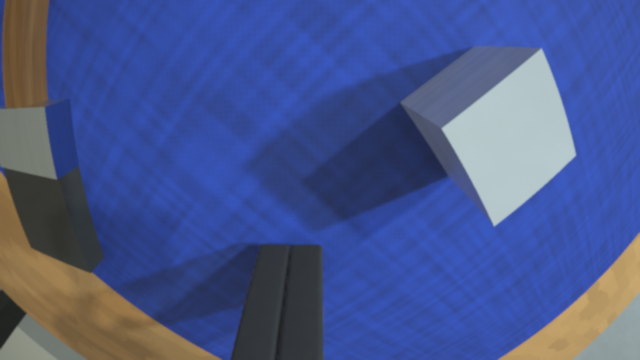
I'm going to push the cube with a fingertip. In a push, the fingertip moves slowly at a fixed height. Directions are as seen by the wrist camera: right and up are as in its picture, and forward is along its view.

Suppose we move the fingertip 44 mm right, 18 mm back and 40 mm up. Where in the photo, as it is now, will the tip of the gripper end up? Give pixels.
[446, 144]

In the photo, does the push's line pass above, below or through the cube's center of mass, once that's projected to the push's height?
Through it

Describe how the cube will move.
It slides along with almost no turn.

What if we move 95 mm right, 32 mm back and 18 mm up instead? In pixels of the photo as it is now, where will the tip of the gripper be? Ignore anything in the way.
[594, 217]
